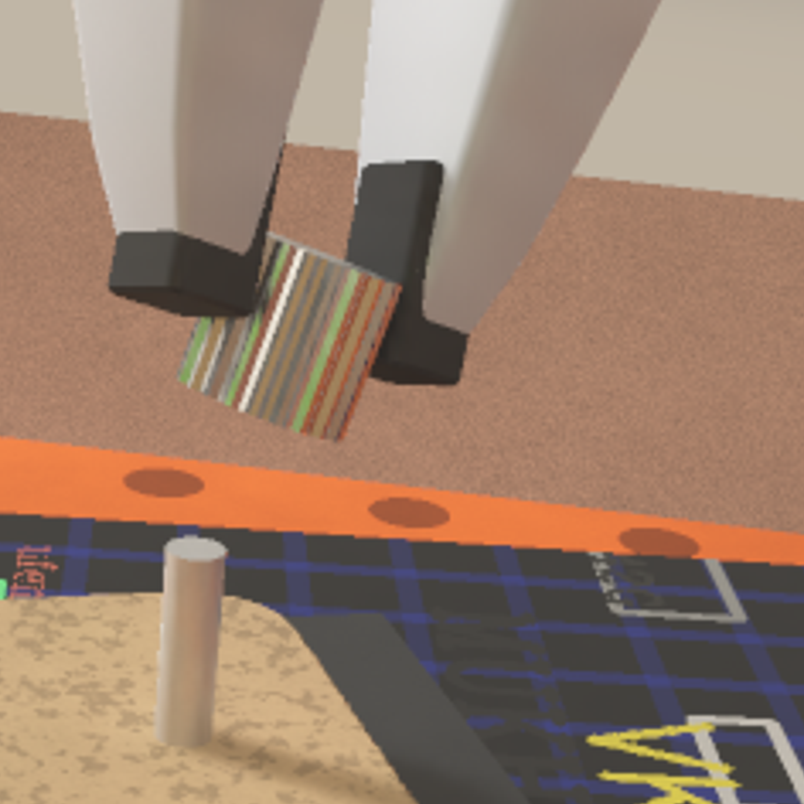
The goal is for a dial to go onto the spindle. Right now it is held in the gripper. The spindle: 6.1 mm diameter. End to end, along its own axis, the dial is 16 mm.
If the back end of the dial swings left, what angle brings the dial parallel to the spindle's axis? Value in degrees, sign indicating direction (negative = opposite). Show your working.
Leading end at (259, 408)
10 mm back along its center line: (296, 311)
If it were straight, that would be at (267, 309)
The difference has a component of 28.8 px right
At about 10.29 px/mm, that's 28.8 / 10.29 = 2.8 mm
Its back end leans asin(2.8 / 10) = 16° that way, so its leading end points left
=> 16
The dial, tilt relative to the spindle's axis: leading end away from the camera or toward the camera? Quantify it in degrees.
12 degrees toward
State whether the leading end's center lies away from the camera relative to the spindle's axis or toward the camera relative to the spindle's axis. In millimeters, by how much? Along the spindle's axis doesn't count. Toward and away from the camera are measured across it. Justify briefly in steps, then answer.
Leading end at (259, 408), spindle at (195, 548)
Gap along the axis ≈ 13.9 mm
Pushed straight on, it lands at (249, 539)
Its miss has a component of 13.4 px away from the camera
Scale that way ≈ 3.75 px/mm
Offset = 13.4 / 3.75 = 3.6 mm
=> 3.6 mm away
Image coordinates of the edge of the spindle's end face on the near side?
(194, 560)
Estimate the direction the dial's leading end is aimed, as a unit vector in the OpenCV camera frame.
[-0.36, 0.90, 0.27]
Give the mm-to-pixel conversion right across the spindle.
10.0
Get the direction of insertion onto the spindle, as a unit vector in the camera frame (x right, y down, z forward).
[-0.08, 0.87, 0.49]
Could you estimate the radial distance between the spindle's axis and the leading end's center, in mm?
6.4
